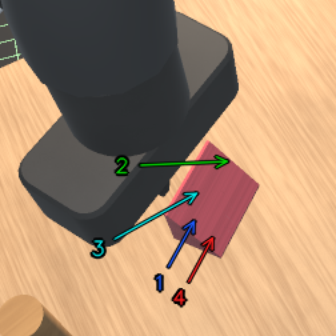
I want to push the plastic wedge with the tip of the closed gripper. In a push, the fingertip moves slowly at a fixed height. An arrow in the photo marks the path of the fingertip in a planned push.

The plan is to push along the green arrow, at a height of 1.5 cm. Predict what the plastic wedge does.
It slides, and turns clockwise by about 20° (seen from above).
